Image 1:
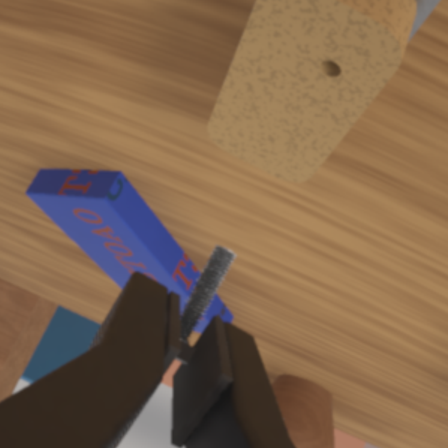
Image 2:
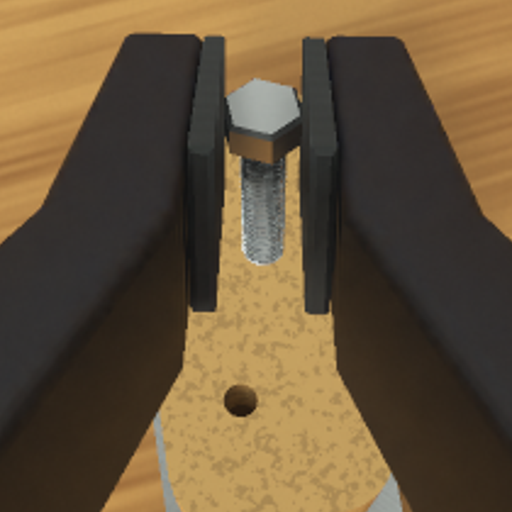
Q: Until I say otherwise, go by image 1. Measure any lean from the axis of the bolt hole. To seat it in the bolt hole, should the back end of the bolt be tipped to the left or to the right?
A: right
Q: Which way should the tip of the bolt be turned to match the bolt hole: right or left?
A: Left
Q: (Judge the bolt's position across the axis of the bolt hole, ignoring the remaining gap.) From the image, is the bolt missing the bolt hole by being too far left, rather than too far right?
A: Yes
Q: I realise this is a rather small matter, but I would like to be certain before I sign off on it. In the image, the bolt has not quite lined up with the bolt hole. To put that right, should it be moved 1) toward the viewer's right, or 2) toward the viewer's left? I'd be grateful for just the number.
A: 1
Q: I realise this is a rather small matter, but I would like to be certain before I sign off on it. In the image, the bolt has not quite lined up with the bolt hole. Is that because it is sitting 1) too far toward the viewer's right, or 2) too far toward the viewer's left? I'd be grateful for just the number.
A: 2
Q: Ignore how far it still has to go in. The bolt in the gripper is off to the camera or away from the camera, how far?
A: Away from the camera, 3.2 mm.
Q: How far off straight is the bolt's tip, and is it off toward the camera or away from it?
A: 15°, toward the camera
